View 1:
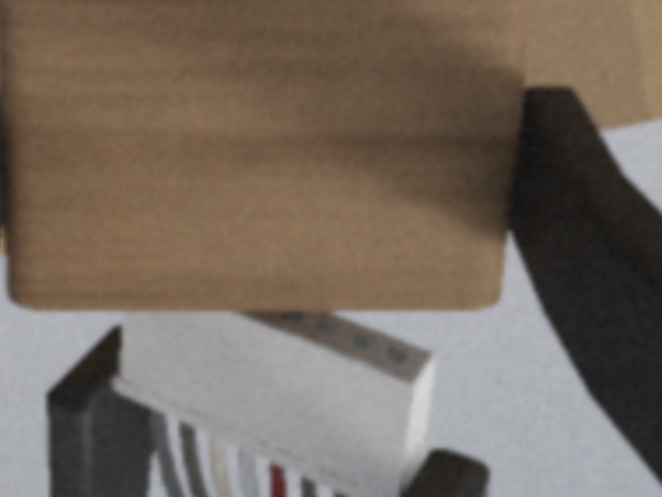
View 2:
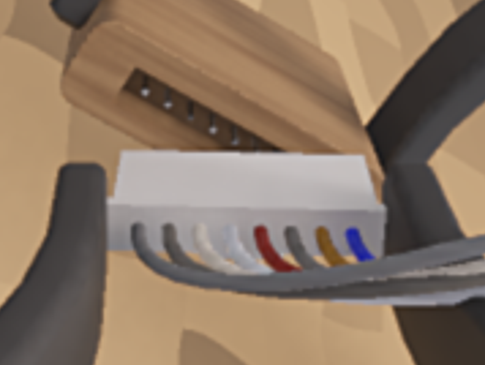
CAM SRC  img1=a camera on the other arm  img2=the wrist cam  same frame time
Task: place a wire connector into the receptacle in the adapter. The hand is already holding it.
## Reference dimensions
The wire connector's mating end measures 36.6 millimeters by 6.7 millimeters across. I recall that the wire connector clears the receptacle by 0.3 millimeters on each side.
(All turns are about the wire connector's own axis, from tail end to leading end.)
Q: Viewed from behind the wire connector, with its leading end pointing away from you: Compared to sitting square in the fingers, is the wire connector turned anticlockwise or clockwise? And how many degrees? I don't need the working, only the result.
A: 0 degrees
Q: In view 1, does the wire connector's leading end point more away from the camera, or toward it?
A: Toward
